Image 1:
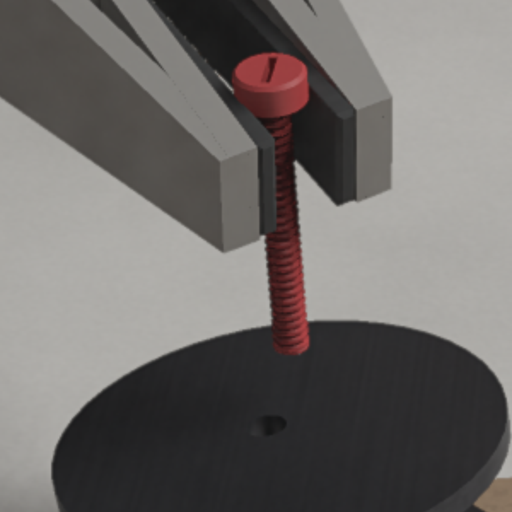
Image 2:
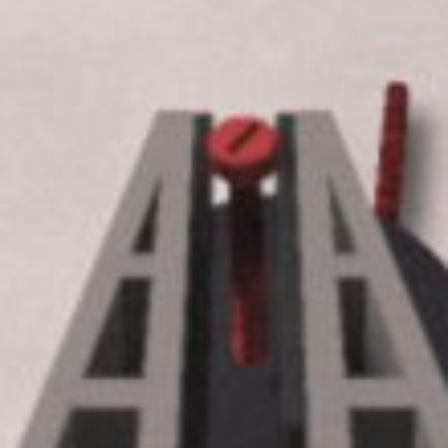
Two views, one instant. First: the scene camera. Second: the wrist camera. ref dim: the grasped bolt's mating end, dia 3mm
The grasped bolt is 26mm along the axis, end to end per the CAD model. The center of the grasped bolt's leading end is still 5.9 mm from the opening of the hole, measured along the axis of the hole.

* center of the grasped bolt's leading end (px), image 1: [291, 345]
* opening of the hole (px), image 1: [266, 425]
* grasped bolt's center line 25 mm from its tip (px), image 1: [269, 78]
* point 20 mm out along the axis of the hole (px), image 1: [227, 206]
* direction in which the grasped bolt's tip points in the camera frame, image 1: [0.08, 0.84, 0.54]
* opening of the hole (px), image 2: [290, 385]
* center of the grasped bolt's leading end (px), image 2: [251, 353]
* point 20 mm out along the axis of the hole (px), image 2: [291, 255]
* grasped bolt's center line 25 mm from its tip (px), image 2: [244, 145]
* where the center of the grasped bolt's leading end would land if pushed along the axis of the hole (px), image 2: [252, 390]
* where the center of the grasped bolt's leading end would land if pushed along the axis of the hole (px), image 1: [301, 408]

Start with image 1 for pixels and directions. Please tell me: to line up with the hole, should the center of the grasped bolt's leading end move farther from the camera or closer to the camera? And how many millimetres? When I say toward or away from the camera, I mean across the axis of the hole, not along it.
closer, 2 mm

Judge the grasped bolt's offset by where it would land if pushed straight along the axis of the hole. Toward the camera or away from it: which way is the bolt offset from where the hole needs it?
Away

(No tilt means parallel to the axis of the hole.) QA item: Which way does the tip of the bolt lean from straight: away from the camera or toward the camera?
The tip leans 7° away from the camera.

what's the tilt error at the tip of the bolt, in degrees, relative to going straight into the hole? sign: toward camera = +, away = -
-7°

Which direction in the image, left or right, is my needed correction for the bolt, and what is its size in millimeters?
Left, 3 mm

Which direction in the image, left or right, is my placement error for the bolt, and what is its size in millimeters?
Right, 3 mm

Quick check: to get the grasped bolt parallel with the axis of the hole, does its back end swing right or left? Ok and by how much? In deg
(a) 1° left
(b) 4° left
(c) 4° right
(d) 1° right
b

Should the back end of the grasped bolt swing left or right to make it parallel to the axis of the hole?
left
